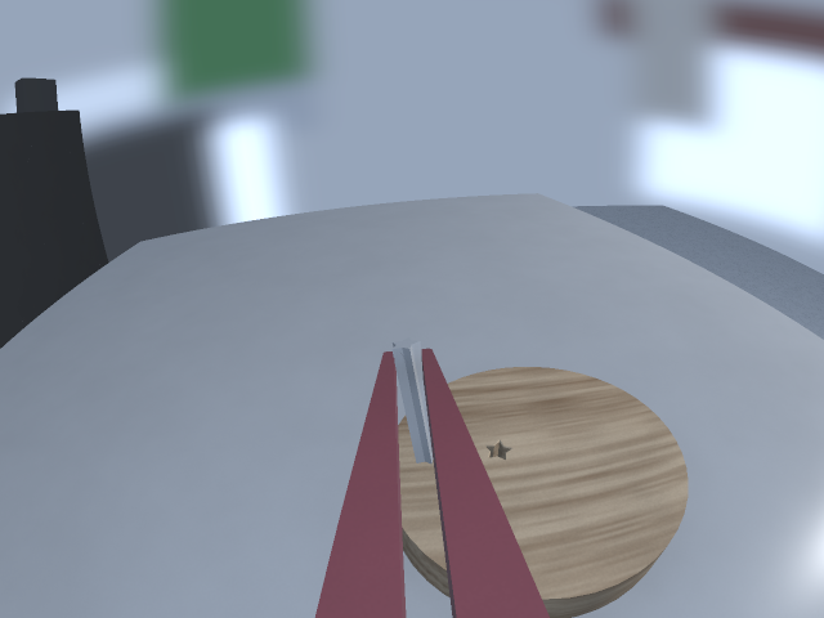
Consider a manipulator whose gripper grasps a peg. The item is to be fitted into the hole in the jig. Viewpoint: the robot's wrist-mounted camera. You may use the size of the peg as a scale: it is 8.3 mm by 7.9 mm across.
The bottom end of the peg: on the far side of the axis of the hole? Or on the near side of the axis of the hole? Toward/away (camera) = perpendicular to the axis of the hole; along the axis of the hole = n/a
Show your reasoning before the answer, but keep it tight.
Tip at (426, 456), hole at (498, 450)
Gap along the axis ≈ 2.5 mm
Pushed straight in, it lands at (427, 461)
Its miss has a component of 12.8 px to the near side
Scale that way ≈ 2.16 px/mm
Offset = 12.8 / 2.16 = 5.9 mm
=> Near side

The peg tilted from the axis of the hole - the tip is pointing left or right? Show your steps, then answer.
Tip at (426, 456)
30 mm back along its center line: (411, 378)
If it were straight, that would be at (422, 384)
The difference has a component of 13.0 px left
At about 3.49 px/mm, that's 13.0 / 3.49 = 3.7 mm
Its top leans asin(3.7 / 30) = 7° that way, so its tip points right
=> Right

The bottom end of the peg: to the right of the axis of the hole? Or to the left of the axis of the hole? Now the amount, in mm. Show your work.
Tip at (426, 456), hole at (498, 450)
Gap along the axis ≈ 2.5 mm
Pushed straight in, it lands at (427, 461)
Its miss has a component of 70.7 px left
Scale that way ≈ 3.0 px/mm
Offset = 70.7 / 3.0 = 23.6 mm
=> 23.6 mm left

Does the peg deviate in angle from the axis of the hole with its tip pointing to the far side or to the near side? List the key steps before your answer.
Tip at (426, 456)
30 mm back along its center line: (411, 378)
If it were straight, that would be at (422, 384)
The difference has a component of 7.2 px to the far side
At about 2.11 px/mm, that's 7.2 / 2.11 = 3.4 mm
Its top leans asin(3.4 / 30) = 7° that way, so its tip points to the near side
=> Near side

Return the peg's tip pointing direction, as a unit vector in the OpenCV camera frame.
[0.17, 0.93, 0.31]
